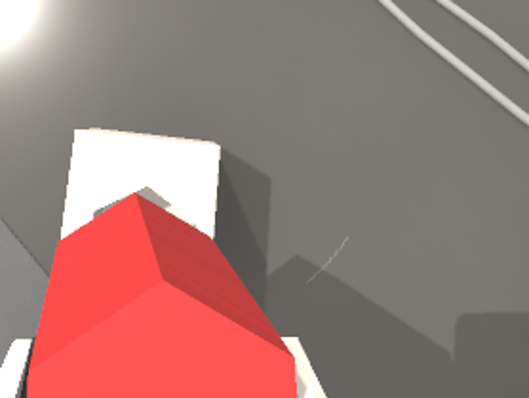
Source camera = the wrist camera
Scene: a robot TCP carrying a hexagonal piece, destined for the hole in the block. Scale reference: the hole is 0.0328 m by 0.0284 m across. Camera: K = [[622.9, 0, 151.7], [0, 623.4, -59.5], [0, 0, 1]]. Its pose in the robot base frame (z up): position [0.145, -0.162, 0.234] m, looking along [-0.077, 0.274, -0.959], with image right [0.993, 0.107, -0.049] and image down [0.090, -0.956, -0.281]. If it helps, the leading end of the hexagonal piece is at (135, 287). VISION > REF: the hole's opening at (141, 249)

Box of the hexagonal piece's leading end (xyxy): [56, 197, 212, 381]
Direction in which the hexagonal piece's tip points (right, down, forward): [-0.09, 0.21, 0.97]
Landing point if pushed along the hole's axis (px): (151, 231)
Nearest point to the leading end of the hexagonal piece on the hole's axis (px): (119, 314)
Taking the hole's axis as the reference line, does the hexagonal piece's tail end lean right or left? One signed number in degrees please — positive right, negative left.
8
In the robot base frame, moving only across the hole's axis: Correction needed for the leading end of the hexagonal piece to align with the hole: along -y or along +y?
-y
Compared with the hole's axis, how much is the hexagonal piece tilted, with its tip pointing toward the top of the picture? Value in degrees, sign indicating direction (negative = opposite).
4
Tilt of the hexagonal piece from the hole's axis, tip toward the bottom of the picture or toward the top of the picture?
Up
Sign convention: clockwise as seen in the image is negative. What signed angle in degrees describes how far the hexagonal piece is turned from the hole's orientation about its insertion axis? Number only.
7
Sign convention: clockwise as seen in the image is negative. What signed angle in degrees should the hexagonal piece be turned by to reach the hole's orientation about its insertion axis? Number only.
-7
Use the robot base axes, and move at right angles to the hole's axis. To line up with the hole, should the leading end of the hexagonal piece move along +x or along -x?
-x
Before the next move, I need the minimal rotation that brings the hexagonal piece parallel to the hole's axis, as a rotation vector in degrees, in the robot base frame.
[-4, -8, 0]
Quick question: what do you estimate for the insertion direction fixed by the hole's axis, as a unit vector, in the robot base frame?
[0.00, 0.00, -1.00]
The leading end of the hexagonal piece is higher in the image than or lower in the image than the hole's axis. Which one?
Higher
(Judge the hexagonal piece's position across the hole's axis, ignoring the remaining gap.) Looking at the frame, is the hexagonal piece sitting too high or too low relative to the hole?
Too high
